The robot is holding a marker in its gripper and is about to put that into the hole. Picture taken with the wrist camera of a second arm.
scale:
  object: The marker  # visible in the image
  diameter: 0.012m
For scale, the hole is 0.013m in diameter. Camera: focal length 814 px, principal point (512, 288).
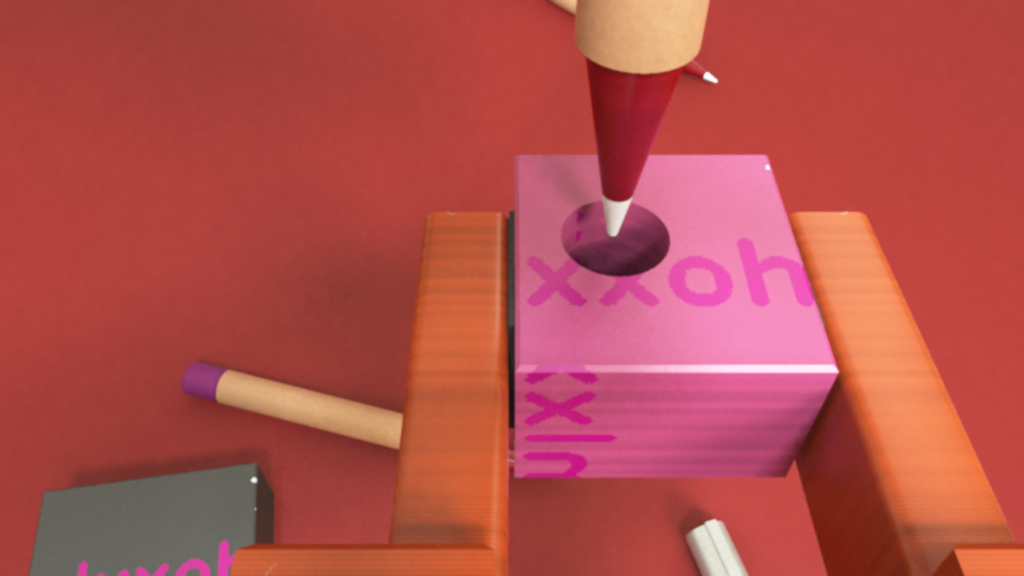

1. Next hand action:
It's lined up and straight, so push it straight in.
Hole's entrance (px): (615, 236)
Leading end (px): (612, 232)
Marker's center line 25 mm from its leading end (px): (636, 44)
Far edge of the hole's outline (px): (619, 200)
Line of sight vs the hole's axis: 46°
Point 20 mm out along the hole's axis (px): (634, 94)
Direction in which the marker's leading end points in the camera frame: [0.00, 0.67, 0.74]
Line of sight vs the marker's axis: 46°

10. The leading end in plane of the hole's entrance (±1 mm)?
Yes
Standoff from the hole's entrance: 0.6 mm
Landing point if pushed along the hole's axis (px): (612, 236)
